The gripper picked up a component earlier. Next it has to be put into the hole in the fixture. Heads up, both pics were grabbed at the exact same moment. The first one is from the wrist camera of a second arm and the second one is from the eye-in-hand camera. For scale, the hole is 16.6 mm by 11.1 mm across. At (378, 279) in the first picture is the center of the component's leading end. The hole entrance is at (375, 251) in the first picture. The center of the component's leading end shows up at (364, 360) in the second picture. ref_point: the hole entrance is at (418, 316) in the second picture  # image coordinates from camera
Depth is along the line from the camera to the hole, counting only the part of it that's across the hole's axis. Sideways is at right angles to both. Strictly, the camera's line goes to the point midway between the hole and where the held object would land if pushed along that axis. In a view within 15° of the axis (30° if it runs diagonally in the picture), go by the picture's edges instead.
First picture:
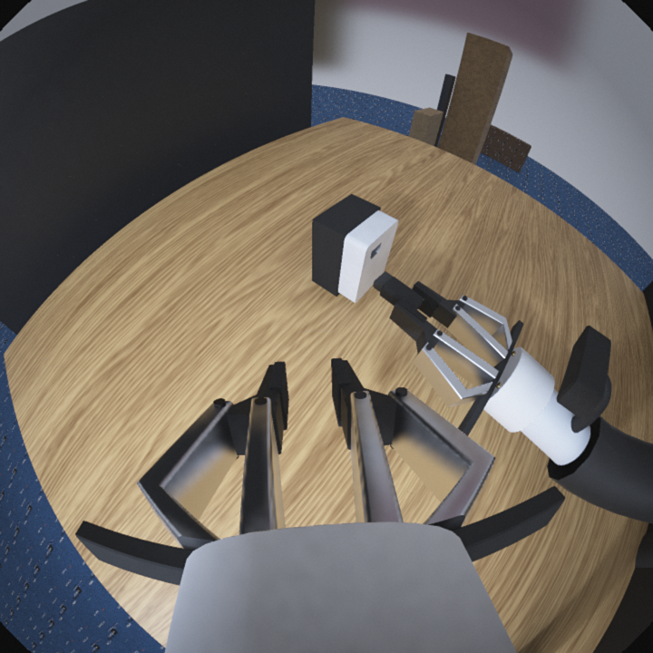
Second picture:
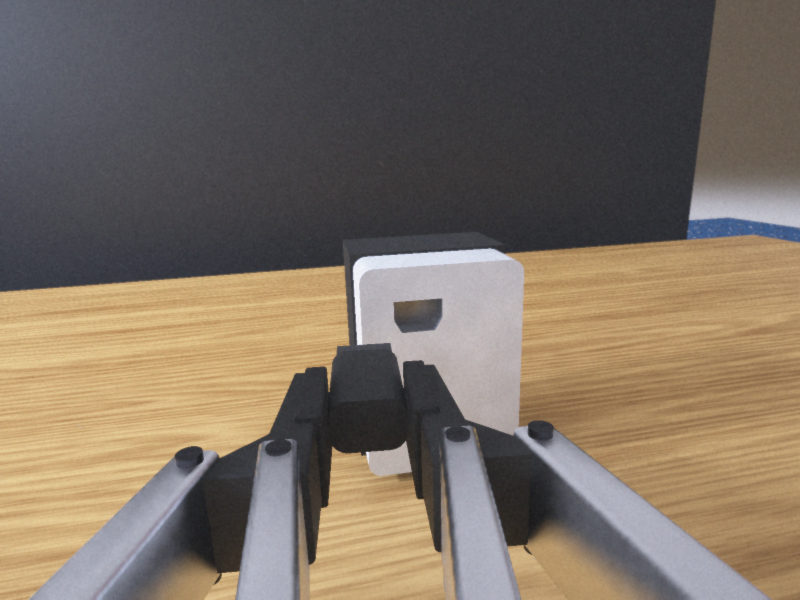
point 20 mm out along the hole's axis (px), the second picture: (432, 335)
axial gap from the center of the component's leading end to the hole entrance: 17.3 mm
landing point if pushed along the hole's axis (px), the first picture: (361, 269)
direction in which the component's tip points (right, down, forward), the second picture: [-0.09, -0.27, 0.96]
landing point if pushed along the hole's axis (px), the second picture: (359, 340)

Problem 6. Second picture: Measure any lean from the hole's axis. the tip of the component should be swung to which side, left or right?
left

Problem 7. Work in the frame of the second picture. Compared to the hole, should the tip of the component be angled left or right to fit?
Left.

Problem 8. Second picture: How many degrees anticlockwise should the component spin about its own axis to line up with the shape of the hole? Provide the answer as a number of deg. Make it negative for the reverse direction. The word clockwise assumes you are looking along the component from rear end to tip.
0

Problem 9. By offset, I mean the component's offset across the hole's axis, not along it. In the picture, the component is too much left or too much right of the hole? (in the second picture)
Too much left

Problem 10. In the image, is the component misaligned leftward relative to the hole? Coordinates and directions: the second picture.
Yes
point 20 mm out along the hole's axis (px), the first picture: (395, 262)
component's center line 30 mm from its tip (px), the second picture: (367, 406)

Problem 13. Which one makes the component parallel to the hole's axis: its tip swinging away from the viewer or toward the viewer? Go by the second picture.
toward
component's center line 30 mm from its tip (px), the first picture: (407, 301)

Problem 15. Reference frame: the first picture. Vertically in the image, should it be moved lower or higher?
Higher

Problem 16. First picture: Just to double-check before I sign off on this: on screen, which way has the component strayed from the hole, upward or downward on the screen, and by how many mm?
Downward, 19.6 mm

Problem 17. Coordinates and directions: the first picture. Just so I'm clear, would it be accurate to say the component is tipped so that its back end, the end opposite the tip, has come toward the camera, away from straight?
Yes

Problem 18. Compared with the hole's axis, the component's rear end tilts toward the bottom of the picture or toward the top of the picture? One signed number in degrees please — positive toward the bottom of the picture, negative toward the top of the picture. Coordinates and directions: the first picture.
3
